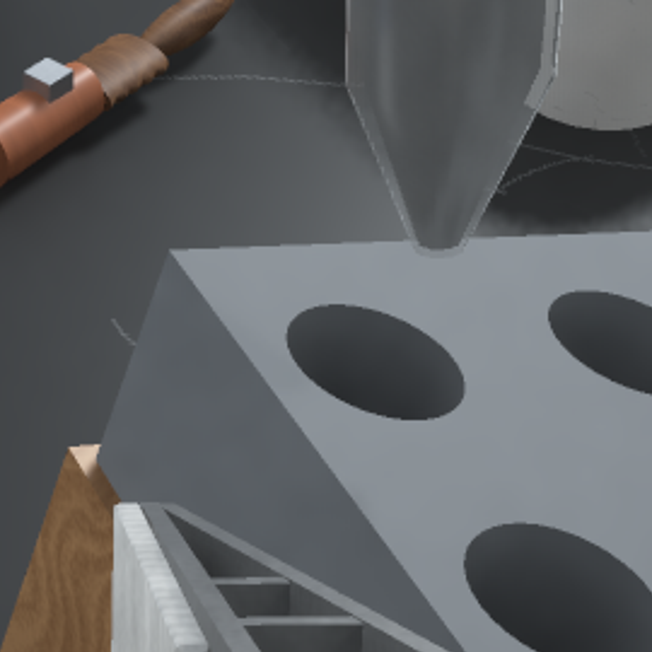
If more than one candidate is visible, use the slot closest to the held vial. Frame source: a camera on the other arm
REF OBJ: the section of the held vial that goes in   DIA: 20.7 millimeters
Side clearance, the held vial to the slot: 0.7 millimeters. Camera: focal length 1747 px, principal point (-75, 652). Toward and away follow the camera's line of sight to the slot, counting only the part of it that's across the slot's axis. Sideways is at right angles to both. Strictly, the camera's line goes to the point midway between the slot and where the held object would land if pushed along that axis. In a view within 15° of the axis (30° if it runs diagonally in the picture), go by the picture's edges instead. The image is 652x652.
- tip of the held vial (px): (438, 248)
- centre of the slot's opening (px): (375, 360)
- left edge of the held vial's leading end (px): (414, 247)
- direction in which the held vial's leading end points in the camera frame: [0.11, 0.81, 0.57]
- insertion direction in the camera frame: [-0.20, 0.68, 0.70]
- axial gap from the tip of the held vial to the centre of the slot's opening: 20 mm
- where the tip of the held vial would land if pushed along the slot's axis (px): (369, 392)
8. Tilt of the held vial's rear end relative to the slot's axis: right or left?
left
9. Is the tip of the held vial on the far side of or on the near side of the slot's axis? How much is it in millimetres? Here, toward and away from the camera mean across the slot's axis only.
7 mm to the near side
